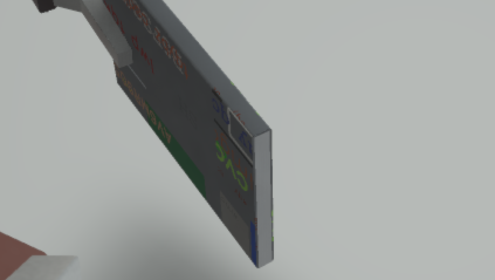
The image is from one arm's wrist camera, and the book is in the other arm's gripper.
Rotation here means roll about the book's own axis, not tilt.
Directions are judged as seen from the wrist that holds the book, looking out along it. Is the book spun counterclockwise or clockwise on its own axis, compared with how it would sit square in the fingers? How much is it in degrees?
0.0°
